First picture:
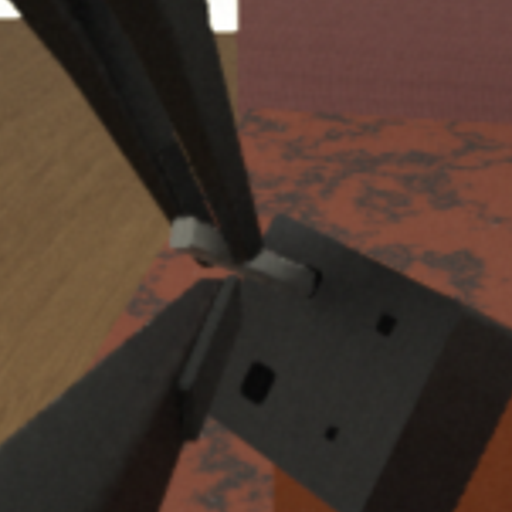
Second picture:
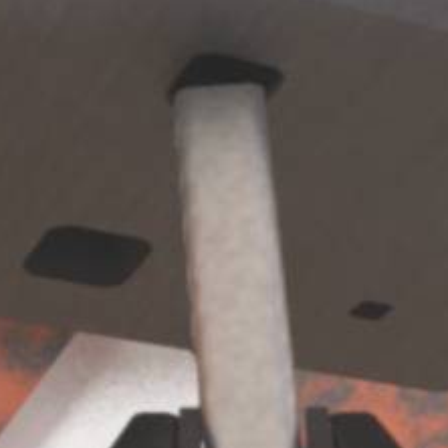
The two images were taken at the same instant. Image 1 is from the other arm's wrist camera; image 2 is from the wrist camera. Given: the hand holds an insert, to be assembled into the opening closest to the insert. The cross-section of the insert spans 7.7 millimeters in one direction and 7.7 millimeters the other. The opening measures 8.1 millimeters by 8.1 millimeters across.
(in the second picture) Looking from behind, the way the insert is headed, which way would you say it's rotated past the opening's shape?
Counterclockwise.

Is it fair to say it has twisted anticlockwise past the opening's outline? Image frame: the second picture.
Yes

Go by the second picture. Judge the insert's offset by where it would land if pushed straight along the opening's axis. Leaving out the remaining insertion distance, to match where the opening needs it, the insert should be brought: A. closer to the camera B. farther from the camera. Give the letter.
A

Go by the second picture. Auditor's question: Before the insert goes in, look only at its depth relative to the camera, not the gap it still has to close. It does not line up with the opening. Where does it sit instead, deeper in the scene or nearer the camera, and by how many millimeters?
Deeper in the scene, 1.0 mm

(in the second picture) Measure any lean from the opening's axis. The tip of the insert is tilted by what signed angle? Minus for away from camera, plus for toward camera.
+2°

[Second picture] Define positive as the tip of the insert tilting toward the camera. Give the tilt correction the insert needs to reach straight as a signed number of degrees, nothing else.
-2

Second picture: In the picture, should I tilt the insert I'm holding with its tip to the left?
No

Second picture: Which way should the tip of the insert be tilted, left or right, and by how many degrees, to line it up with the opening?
Right, 3 degrees

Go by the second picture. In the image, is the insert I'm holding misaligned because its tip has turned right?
No
